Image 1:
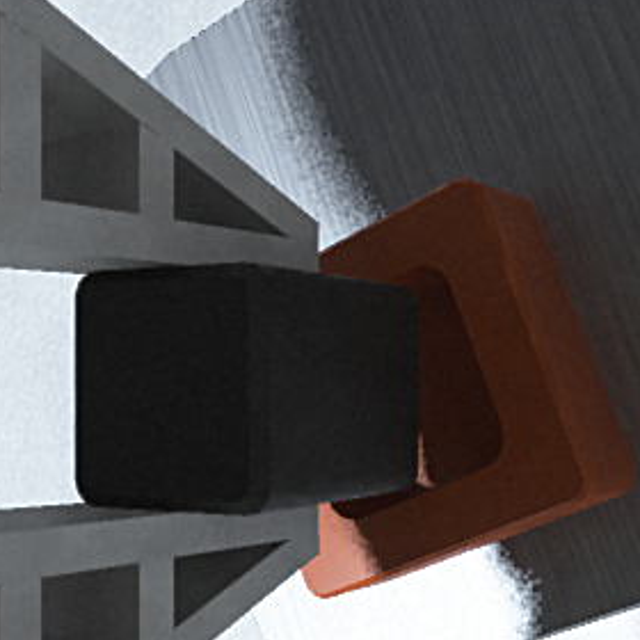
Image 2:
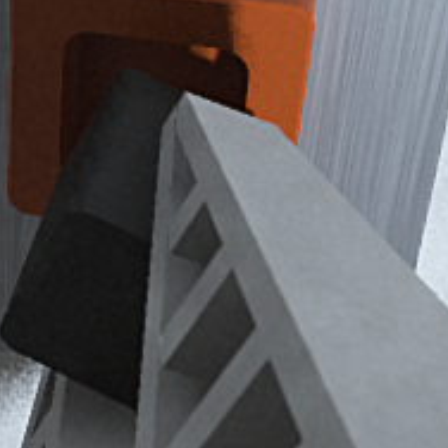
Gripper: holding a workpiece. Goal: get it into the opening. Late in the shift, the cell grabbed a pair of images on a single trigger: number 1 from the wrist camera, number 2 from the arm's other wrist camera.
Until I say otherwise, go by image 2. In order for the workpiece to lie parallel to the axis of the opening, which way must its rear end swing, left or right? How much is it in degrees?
Right, 1°
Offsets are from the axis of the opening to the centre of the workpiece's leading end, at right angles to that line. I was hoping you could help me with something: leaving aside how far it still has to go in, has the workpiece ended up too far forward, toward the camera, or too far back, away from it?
back
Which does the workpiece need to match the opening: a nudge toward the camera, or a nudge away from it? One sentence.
It needs a nudge toward the camera.
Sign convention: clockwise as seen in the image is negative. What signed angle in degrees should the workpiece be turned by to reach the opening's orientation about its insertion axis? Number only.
22
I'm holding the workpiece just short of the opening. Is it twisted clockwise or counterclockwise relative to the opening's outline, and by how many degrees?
Clockwise, 22 degrees.
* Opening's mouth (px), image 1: (387, 394)
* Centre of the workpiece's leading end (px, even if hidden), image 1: (335, 387)
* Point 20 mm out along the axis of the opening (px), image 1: (226, 396)
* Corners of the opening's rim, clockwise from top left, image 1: (273, 339), (438, 254), (513, 456), (337, 528)
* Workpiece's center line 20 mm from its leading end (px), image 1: (163, 389)
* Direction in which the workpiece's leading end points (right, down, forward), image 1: [0.47, 0.00, 0.88]
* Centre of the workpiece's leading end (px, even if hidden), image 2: (165, 160)
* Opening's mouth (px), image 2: (151, 119)
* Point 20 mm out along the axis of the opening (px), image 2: (109, 273)
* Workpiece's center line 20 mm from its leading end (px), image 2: (121, 323)
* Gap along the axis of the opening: 4 mm
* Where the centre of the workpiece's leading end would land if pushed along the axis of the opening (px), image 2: (171, 135)
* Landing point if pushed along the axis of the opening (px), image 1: (361, 387)
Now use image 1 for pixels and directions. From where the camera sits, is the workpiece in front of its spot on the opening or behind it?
behind
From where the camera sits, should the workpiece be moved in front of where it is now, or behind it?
in front
